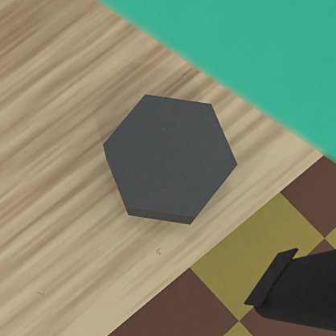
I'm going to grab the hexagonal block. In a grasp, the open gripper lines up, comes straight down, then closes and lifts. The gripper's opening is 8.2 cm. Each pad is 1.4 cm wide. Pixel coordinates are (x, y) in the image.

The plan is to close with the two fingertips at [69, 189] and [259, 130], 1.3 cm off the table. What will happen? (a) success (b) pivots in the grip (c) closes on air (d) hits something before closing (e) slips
a
